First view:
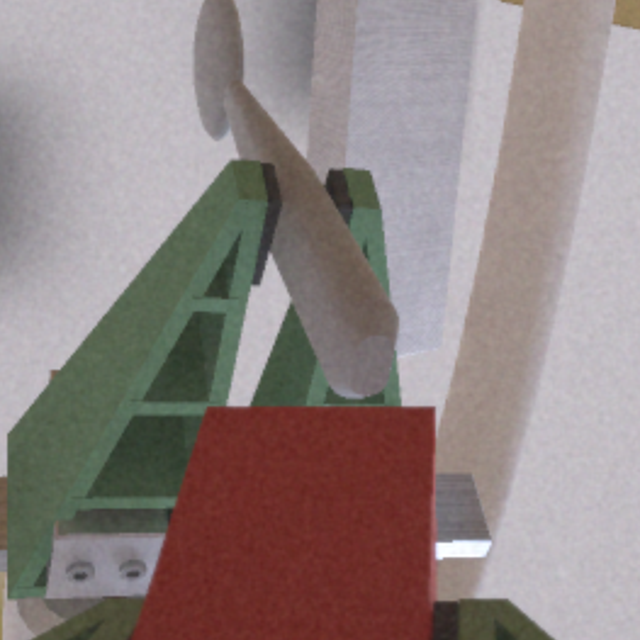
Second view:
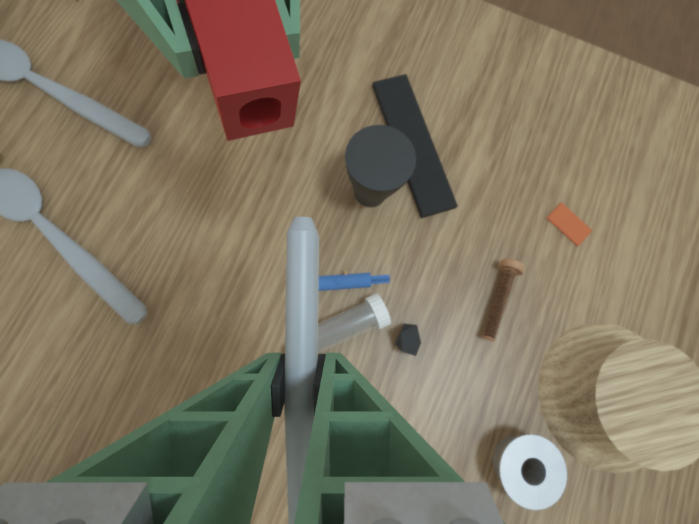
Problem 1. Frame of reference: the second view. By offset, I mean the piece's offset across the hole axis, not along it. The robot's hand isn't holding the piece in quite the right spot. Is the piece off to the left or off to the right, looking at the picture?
It's off to the right.
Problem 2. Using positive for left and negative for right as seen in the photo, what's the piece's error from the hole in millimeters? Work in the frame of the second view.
-2.4 mm
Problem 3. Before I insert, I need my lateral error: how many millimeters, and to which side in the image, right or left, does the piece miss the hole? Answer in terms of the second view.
2.4 mm, right
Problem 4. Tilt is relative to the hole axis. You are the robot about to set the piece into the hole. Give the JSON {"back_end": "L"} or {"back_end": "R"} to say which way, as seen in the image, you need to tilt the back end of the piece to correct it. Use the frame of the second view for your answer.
{"back_end": "R"}
